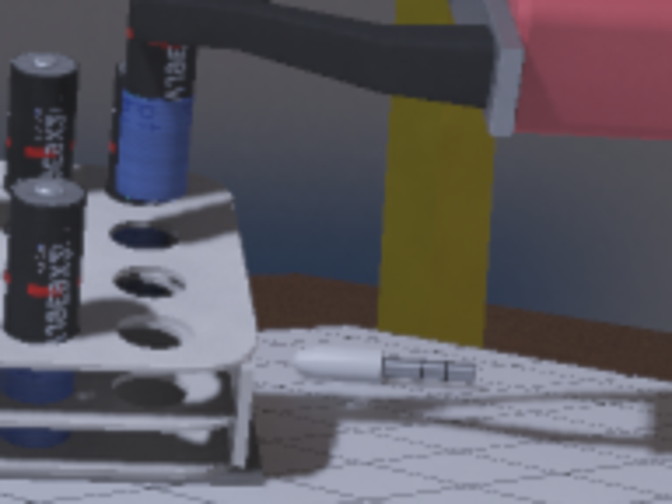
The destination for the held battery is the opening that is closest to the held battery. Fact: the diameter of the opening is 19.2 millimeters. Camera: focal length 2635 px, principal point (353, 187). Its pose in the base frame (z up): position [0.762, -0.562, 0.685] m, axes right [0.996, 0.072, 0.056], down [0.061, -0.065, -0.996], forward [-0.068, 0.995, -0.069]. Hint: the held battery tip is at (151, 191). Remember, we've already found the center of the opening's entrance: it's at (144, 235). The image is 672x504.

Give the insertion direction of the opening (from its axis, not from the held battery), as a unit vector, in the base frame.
[-0.07, 0.33, -0.94]
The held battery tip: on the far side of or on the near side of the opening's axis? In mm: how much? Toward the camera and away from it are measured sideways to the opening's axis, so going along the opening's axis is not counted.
0 mm
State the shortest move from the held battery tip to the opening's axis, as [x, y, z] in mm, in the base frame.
[-0.8, -0.2, 0.0]
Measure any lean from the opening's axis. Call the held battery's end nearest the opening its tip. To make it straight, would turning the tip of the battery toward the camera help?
No
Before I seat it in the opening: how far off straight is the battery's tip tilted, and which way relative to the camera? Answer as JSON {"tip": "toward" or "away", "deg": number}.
{"tip": "toward", "deg": 6}
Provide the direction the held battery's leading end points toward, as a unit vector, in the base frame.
[-0.06, 0.24, -0.97]
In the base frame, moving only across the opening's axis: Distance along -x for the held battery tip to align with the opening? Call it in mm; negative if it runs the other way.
1
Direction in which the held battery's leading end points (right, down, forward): [-0.09, 0.95, 0.31]
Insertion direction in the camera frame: [-0.10, 0.91, 0.40]
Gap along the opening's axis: 13 mm
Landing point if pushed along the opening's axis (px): (147, 235)
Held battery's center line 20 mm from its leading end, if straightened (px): (156, 120)
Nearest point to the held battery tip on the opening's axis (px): (148, 191)
